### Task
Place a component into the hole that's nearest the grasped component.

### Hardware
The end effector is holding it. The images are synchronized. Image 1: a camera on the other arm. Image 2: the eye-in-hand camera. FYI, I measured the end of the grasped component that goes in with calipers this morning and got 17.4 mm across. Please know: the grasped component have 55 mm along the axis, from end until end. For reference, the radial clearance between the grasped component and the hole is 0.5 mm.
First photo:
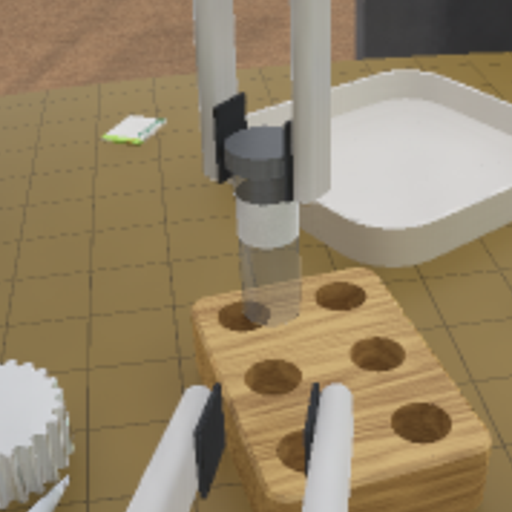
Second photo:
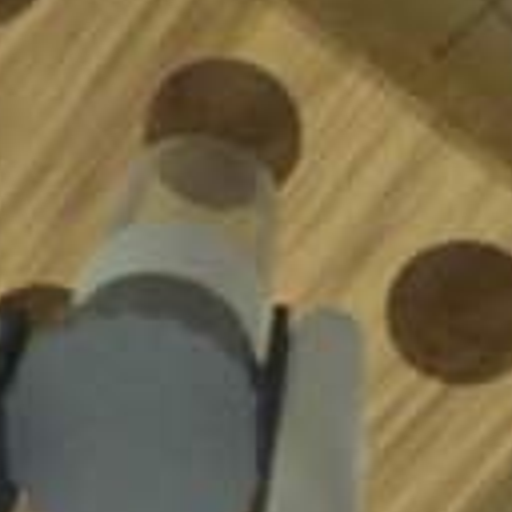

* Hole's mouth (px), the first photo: (273, 377)
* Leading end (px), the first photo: (272, 310)
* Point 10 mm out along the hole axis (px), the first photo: (272, 352)
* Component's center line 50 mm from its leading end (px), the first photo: (265, 160)
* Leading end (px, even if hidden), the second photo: (200, 212)
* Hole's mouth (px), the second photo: (222, 134)
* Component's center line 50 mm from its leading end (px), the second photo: (142, 411)
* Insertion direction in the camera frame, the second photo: [0.08, -0.32, 0.94]
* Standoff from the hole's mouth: 25.2 mm
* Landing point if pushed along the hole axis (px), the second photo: (220, 140)
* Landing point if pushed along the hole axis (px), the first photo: (275, 376)
